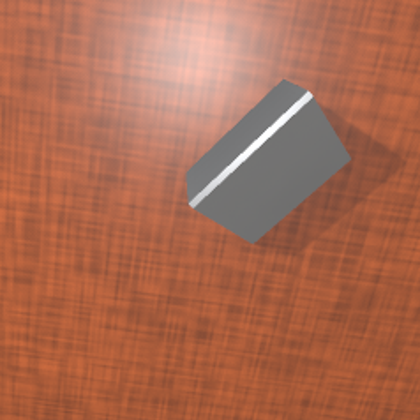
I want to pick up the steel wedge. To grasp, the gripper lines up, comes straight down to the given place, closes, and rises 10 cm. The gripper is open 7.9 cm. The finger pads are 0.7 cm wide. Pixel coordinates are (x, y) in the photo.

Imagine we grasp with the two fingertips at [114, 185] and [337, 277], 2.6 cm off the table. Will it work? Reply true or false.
false
